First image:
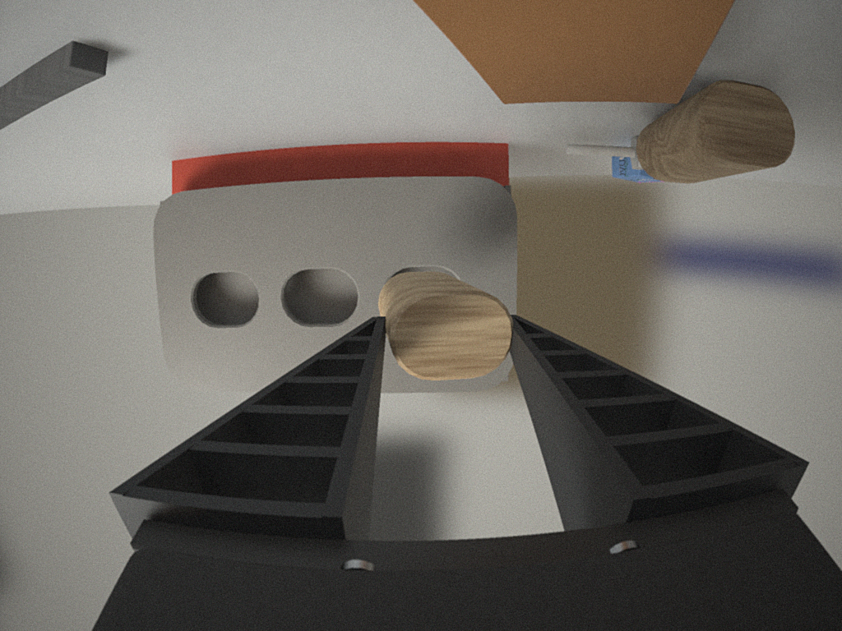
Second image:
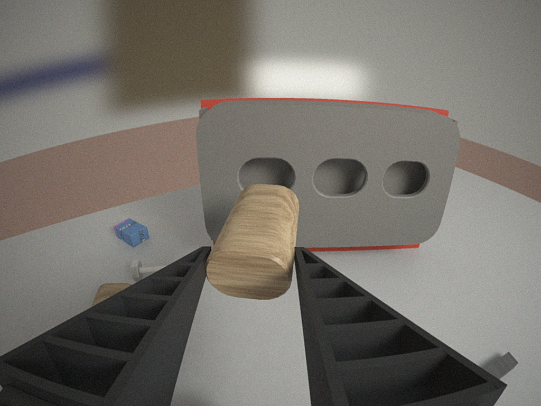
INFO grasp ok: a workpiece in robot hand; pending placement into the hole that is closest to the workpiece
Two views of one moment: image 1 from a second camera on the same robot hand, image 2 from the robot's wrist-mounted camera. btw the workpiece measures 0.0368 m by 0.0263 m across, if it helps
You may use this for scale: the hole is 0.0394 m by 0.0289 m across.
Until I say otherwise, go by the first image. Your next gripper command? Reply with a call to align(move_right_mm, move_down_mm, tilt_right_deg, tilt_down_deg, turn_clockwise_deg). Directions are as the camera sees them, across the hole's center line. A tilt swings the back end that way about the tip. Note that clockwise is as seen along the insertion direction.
align(1.6, 2.1, -7, 0, 0)
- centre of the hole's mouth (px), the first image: x=423, y=295
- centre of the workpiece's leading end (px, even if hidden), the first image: x=421, y=302
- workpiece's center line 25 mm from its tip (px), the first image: x=430, y=312
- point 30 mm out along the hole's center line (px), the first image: x=424, y=305
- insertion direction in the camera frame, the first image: [-0.01, -0.18, 0.98]
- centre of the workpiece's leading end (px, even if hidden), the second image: x=268, y=204
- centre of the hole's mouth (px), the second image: x=266, y=178
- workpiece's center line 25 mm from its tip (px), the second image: x=261, y=225
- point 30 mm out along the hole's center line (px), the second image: x=265, y=196
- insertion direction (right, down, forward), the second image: [0.00, -0.45, 0.89]
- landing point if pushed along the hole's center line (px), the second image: x=268, y=181
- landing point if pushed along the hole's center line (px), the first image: x=420, y=291
